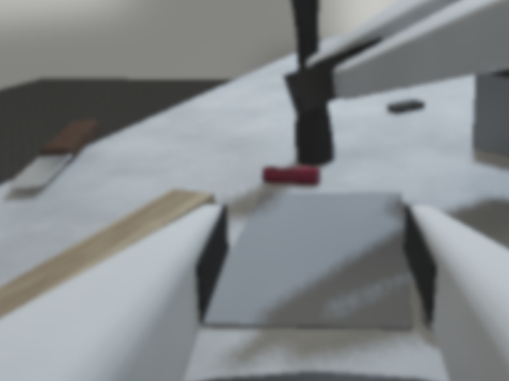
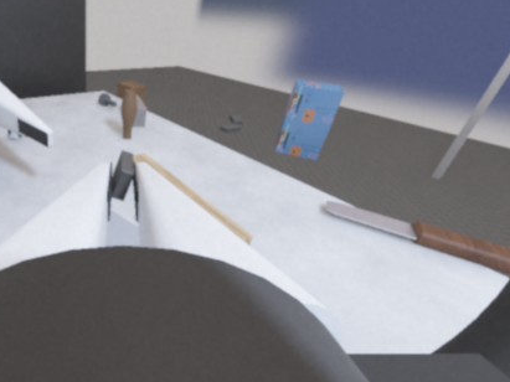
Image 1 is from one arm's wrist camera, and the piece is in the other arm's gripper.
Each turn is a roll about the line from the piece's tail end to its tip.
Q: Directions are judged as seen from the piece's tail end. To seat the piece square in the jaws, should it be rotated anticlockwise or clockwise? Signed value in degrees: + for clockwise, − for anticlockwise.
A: -19.5
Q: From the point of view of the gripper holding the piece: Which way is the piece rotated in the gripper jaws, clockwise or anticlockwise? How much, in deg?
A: 19.5° clockwise
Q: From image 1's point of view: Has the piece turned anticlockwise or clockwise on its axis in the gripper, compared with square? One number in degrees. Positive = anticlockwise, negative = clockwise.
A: 19.5
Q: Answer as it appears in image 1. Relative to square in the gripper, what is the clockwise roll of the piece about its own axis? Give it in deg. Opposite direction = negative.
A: -19.5
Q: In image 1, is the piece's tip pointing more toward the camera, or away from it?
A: Toward
